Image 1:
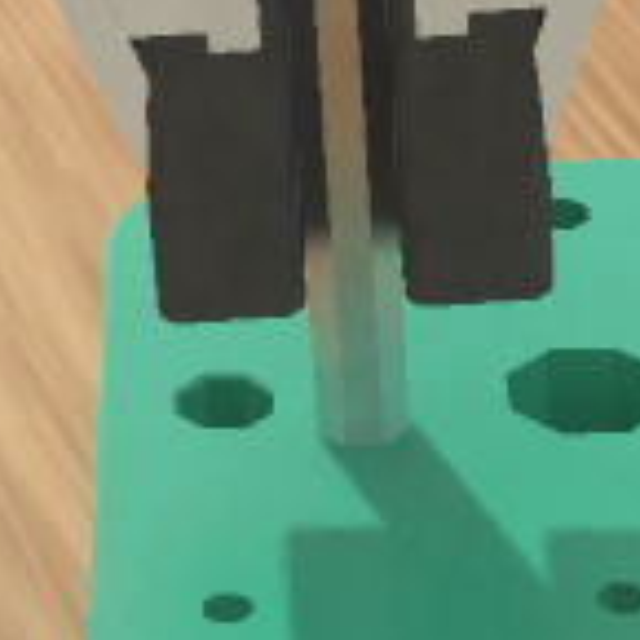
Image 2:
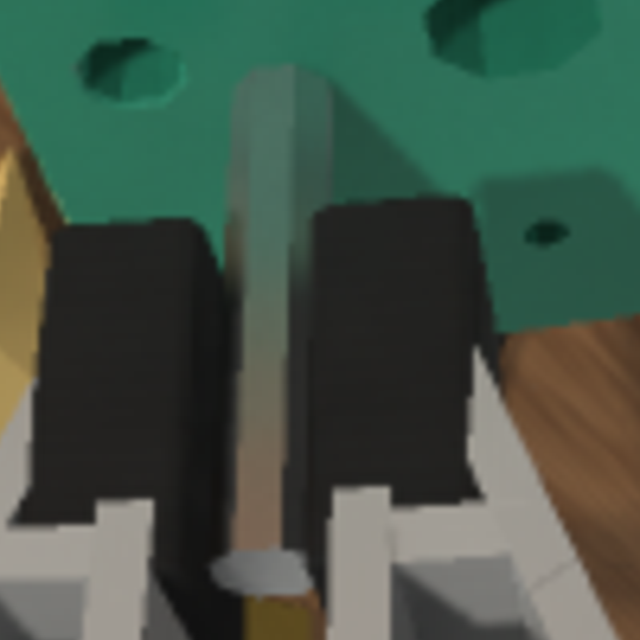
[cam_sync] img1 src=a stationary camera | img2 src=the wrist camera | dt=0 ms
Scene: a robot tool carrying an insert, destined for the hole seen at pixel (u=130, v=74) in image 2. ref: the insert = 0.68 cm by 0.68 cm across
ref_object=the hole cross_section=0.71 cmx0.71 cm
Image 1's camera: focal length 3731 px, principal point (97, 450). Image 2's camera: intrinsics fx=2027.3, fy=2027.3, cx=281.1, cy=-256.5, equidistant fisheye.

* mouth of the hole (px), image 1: (225, 400)
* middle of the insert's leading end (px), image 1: (363, 422)
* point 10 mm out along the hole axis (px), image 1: (221, 284)
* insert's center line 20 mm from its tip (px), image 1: (347, 180)
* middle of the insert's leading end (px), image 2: (283, 96)
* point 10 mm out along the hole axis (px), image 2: (127, 191)
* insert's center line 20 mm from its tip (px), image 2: (275, 335)
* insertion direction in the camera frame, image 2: [-0.03, -0.68, 0.74]
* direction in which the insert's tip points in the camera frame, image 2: [0.03, -0.66, 0.75]
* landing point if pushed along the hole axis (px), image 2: (283, 92)
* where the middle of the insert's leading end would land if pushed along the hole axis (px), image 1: (363, 426)

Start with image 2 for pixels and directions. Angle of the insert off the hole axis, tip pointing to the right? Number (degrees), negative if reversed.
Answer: 3.0

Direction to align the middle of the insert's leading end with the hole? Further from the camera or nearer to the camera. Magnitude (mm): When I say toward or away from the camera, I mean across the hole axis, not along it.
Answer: 2.0 mm nearer

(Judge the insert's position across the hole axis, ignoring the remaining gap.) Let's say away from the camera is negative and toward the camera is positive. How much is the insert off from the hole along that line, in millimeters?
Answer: -2.0 mm
